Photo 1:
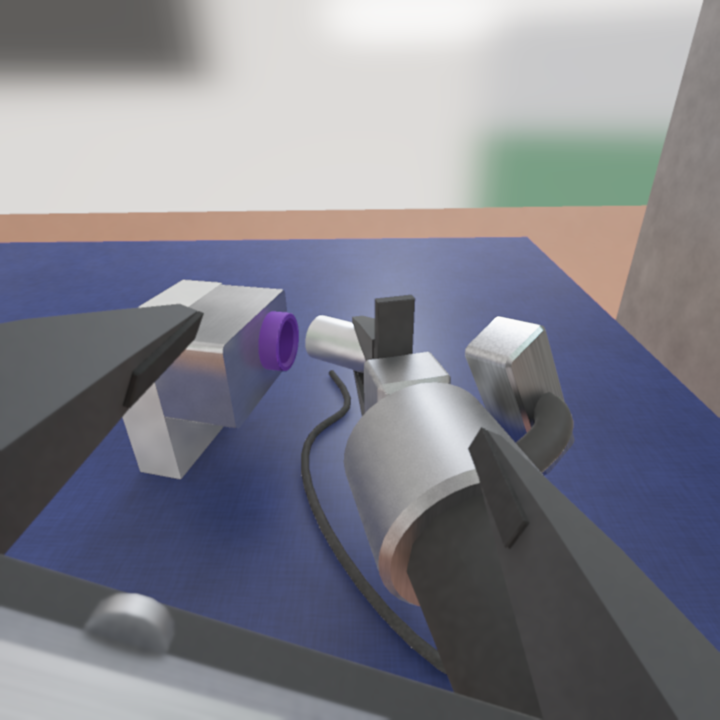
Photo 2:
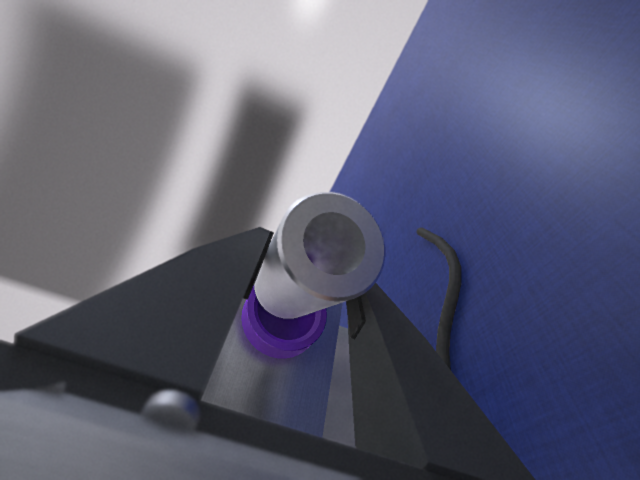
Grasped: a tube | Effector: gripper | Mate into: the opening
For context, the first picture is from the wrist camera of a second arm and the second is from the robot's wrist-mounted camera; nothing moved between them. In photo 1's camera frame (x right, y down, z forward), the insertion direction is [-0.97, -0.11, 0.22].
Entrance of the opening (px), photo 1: (288, 342)
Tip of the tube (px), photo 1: (318, 337)
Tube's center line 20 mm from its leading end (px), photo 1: (345, 344)
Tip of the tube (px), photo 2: (289, 283)
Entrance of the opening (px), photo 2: (288, 308)
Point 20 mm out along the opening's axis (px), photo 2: (302, 289)
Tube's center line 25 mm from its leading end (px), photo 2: (304, 270)
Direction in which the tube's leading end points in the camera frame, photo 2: [-0.29, 0.31, 0.91]
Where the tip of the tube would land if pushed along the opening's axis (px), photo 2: (275, 304)
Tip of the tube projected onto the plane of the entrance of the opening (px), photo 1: (287, 334)
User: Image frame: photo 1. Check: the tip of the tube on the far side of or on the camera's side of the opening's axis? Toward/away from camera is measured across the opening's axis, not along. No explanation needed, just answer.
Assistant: Camera's side
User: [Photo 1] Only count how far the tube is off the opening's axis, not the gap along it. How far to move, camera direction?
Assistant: 3.2 mm away from the camera.
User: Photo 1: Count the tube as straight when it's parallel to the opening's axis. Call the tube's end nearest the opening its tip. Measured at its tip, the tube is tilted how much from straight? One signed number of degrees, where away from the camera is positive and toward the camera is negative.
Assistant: +15°
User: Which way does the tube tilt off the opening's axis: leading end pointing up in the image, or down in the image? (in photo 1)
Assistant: Up
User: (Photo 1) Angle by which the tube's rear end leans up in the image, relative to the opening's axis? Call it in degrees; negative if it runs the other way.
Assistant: -8
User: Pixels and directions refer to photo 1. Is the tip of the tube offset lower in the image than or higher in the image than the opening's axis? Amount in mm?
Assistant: 5.4 mm higher
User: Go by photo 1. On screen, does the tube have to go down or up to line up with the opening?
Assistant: Down
